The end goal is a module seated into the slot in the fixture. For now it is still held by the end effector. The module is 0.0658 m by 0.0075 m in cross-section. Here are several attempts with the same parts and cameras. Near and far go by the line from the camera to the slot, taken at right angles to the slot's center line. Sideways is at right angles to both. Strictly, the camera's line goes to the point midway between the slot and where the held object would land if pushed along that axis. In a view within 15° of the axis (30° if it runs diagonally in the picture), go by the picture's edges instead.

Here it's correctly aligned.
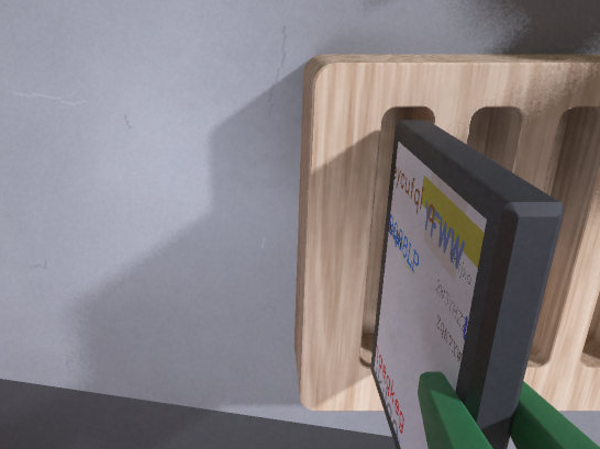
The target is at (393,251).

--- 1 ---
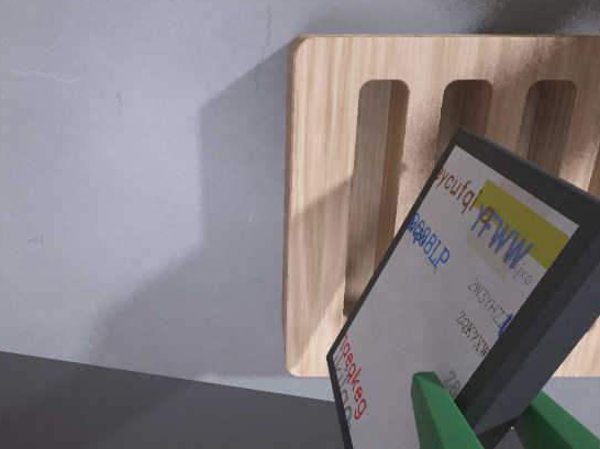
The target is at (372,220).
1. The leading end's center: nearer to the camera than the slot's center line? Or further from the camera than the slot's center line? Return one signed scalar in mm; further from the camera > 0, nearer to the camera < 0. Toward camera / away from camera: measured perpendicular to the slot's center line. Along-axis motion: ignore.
6
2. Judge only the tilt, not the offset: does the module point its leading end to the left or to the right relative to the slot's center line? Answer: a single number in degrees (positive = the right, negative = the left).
0
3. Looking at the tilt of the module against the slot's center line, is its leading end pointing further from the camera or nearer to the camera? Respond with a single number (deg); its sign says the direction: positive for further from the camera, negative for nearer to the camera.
0
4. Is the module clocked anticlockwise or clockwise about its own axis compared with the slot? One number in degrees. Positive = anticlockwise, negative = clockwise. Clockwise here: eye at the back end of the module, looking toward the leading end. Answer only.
-23
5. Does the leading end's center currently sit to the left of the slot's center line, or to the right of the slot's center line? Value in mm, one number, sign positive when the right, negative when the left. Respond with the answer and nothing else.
1
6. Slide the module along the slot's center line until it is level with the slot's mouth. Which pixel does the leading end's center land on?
(386,236)

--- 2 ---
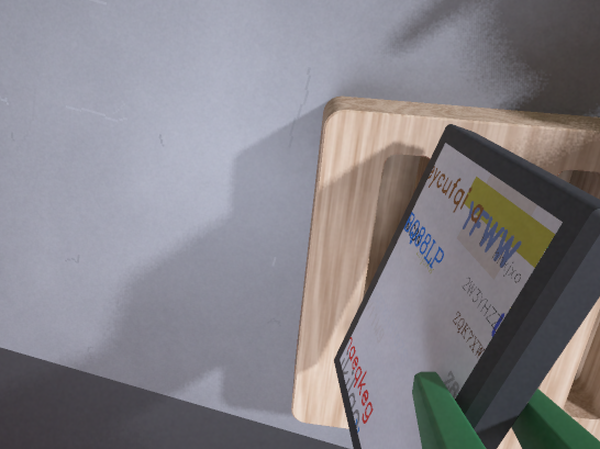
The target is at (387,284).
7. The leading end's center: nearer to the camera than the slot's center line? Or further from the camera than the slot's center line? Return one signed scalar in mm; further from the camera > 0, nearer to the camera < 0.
-11
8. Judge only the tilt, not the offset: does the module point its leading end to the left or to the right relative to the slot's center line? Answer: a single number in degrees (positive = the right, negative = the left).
-6
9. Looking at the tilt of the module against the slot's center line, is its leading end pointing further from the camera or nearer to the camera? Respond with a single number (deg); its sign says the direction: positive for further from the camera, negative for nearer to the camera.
-3
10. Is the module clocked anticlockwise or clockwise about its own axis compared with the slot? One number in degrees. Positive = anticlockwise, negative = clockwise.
-15
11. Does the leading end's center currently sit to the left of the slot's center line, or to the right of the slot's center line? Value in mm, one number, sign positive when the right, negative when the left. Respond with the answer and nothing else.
4
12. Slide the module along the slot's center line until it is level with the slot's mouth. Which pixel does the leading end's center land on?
(393,242)

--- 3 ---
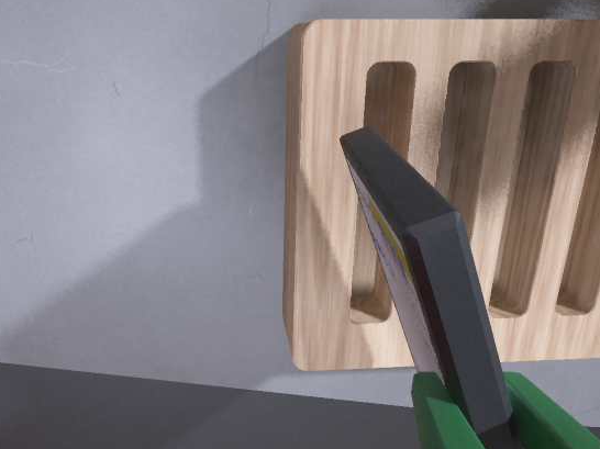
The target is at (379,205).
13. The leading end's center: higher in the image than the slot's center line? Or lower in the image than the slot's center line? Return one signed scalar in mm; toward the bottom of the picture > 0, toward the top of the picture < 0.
9
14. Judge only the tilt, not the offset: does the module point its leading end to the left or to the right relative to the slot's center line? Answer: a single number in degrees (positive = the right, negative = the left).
4
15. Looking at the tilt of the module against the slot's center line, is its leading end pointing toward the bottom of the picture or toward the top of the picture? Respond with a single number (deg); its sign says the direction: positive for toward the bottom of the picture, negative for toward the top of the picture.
-2
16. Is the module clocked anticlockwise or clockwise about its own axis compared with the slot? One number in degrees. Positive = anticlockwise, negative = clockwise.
21
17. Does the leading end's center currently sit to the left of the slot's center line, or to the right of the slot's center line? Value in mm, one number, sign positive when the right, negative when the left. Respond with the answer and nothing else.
1
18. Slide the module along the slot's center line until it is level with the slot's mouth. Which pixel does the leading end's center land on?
(379,237)

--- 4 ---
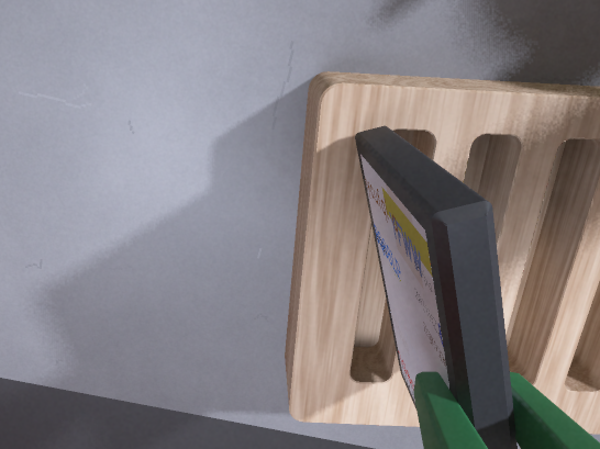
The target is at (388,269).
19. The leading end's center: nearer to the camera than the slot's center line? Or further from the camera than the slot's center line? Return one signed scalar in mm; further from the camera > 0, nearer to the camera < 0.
-3
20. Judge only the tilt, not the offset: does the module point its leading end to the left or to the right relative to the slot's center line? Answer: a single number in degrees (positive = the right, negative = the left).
-1
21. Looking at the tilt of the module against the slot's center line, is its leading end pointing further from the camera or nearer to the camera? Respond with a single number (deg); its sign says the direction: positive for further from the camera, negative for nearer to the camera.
1
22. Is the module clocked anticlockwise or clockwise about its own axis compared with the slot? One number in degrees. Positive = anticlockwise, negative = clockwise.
18
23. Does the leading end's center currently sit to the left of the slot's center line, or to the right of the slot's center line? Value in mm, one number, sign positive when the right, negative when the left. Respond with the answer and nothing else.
2
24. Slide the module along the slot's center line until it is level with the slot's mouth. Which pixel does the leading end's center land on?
(391,255)

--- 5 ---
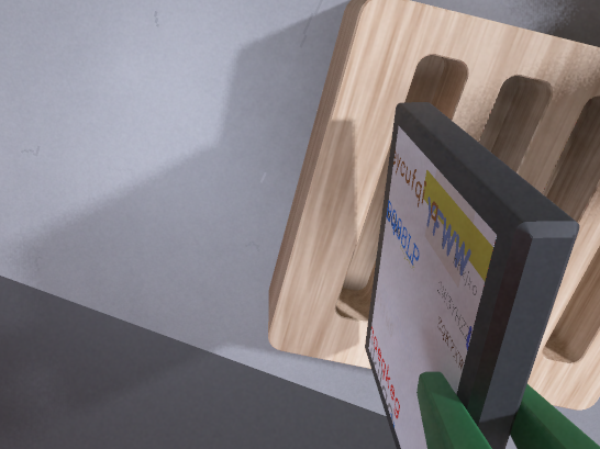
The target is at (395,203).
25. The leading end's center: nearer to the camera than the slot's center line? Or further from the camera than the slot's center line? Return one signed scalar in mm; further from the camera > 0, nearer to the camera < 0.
4
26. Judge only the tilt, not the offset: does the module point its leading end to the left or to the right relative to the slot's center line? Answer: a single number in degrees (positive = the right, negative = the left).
0
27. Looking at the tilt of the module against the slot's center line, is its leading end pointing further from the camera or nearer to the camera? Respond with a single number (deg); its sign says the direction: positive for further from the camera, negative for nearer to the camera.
-6
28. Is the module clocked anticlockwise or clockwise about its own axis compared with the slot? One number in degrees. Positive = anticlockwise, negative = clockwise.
13
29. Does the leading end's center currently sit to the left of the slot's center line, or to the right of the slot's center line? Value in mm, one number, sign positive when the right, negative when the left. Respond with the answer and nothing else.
-5
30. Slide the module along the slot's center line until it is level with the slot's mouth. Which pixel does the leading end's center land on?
(385,225)

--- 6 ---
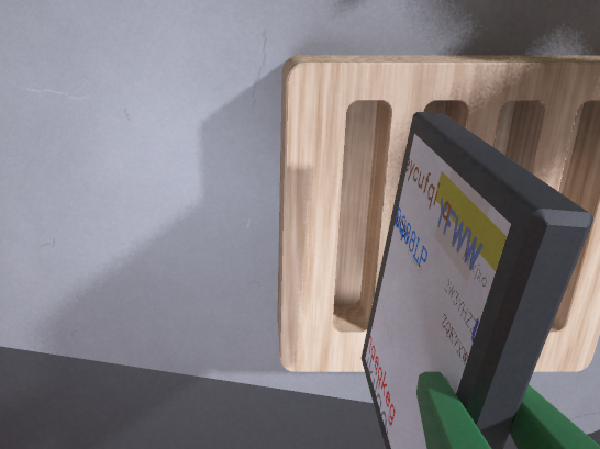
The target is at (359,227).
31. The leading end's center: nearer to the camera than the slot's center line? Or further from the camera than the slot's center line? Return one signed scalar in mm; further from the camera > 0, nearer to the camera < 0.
0
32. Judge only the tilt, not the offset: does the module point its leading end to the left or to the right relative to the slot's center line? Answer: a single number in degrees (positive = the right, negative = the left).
2
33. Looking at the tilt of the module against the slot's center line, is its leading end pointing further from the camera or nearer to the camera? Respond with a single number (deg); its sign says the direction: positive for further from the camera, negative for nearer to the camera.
-2
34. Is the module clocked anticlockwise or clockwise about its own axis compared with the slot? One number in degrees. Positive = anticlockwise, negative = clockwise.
-5
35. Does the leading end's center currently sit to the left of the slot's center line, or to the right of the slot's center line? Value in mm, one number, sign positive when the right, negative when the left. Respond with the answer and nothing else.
6
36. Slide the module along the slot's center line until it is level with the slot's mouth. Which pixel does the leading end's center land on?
(378,215)

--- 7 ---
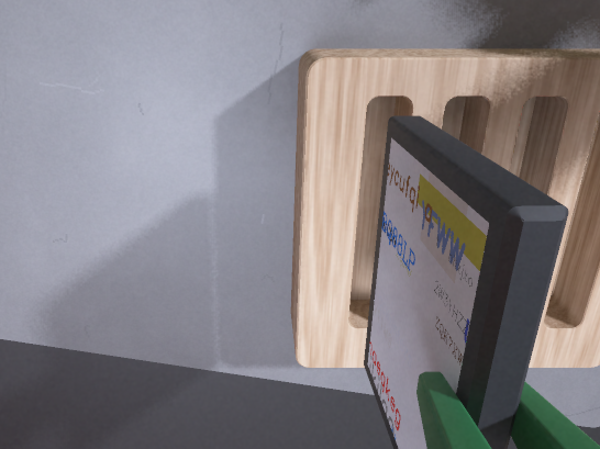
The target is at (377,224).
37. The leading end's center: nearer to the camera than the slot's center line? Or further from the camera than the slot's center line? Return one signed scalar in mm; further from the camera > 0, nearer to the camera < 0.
-3
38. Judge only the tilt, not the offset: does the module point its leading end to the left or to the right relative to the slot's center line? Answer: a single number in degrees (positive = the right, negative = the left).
-2
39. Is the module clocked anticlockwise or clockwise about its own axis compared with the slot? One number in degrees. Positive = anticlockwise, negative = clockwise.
0
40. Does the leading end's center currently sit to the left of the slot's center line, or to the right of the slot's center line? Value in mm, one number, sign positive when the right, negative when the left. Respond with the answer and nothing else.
-1
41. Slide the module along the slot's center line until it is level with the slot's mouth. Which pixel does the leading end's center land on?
(370,218)
